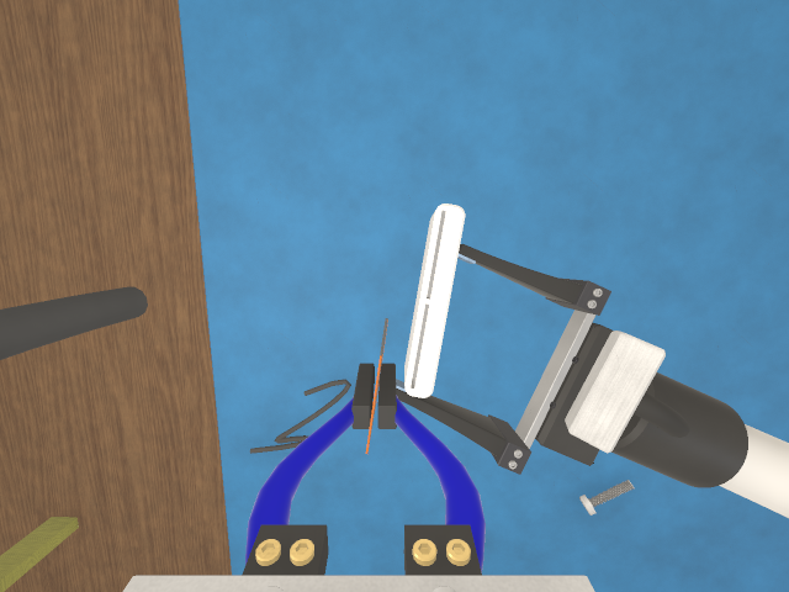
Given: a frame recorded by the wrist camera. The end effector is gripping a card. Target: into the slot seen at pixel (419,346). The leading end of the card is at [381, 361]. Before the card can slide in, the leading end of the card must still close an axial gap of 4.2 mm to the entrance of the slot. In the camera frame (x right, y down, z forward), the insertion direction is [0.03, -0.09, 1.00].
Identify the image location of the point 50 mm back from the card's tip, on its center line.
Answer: [379, 372]

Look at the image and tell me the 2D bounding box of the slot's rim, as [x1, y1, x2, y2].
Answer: [410, 304, 429, 388]

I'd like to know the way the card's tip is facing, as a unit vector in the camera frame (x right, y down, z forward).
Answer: [0.00, 0.06, 1.00]

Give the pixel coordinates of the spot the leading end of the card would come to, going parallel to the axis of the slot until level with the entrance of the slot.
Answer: [382, 359]

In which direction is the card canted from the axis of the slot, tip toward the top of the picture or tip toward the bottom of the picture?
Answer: down

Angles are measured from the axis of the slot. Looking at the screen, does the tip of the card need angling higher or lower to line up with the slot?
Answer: Higher

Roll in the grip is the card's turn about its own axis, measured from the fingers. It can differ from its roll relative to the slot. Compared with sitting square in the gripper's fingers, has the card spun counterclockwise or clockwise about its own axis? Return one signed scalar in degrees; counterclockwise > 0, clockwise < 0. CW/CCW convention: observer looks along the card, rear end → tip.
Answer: -8.3

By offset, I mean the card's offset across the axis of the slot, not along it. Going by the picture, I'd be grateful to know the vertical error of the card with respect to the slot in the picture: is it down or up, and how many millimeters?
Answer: Down, 8.5 mm

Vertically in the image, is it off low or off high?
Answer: Low

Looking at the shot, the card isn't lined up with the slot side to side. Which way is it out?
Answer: Left

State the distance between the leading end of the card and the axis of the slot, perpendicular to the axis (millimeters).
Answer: 25.7 mm
